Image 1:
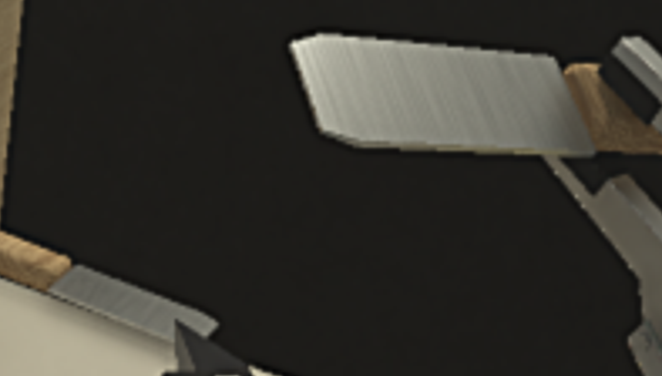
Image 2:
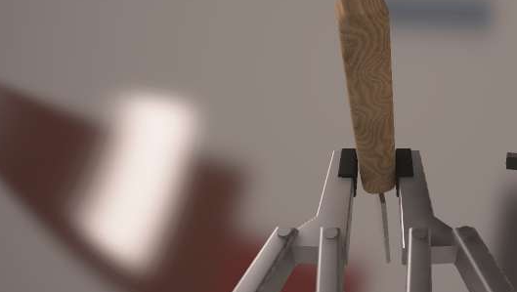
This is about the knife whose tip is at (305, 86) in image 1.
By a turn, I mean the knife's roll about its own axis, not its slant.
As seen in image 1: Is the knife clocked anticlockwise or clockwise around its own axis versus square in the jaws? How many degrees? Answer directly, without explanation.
Clockwise, 11 degrees

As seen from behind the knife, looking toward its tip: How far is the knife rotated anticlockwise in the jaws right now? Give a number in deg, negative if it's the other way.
11

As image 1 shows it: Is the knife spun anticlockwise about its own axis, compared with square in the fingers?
No

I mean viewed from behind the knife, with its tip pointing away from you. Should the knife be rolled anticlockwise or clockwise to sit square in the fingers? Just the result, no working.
Clockwise
